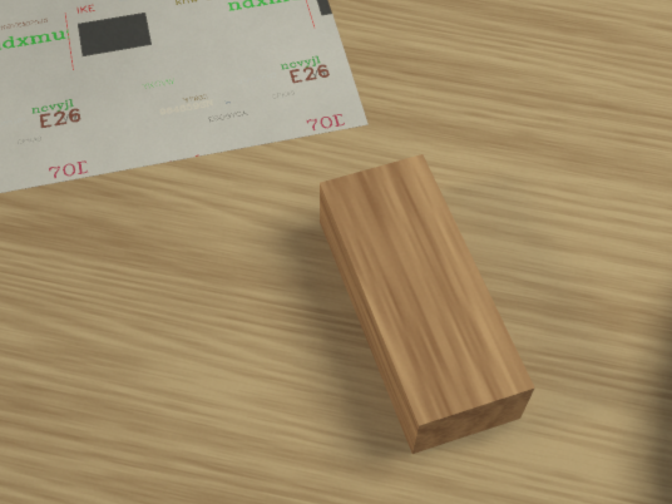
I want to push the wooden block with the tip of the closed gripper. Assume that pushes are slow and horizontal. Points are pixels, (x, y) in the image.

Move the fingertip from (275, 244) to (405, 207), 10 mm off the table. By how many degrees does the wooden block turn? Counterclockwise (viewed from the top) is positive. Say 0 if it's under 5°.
-33
